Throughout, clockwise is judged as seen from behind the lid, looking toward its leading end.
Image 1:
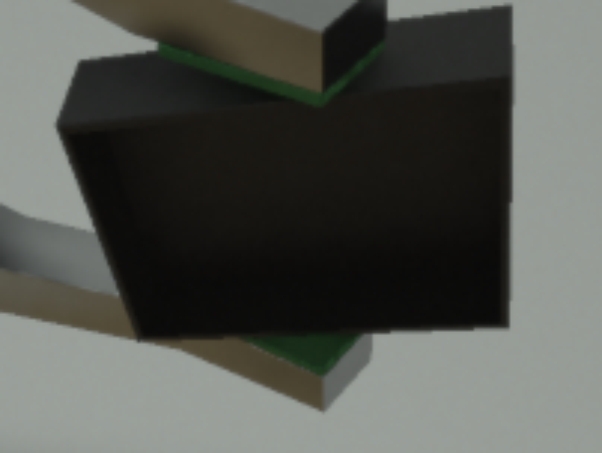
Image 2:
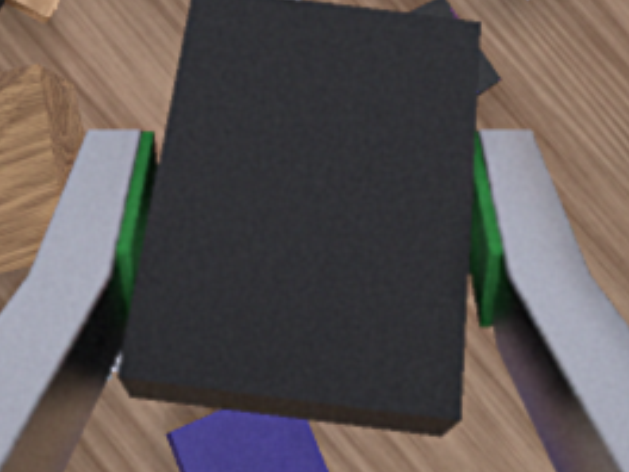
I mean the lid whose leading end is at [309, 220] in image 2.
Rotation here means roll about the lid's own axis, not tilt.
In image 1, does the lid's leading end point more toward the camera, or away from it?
Toward

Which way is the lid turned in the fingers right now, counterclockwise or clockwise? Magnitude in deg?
7° clockwise
